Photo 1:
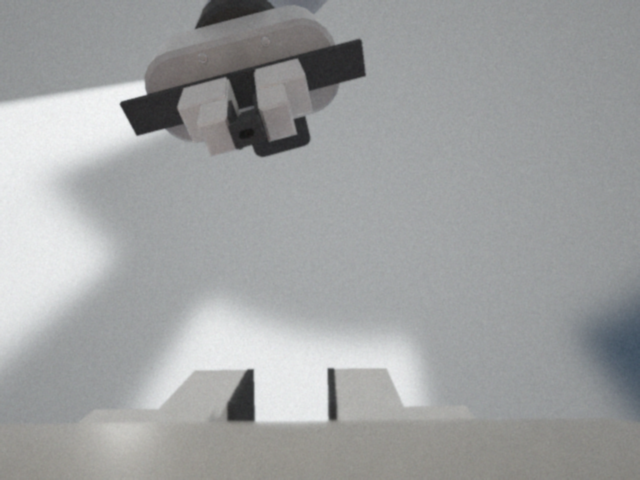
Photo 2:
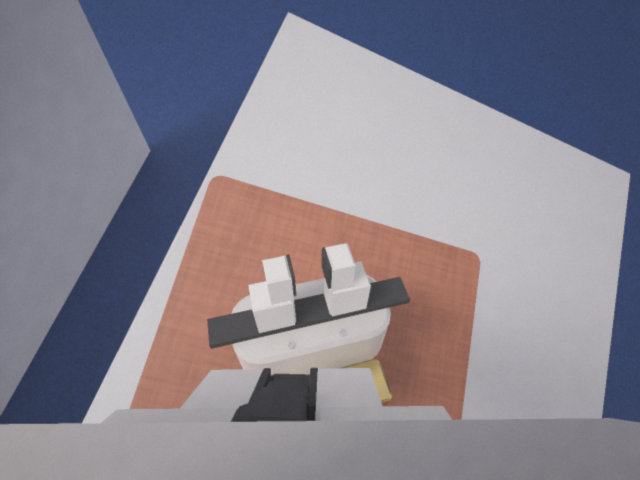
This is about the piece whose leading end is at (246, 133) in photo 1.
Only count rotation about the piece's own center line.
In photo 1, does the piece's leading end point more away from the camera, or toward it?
toward
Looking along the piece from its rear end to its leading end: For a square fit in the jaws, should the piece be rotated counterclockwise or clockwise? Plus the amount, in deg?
counterclockwise, 2°
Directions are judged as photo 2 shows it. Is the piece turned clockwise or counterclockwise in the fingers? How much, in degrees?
clockwise, 2°
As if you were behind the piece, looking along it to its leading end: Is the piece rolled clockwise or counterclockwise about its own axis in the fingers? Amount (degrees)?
clockwise, 2°
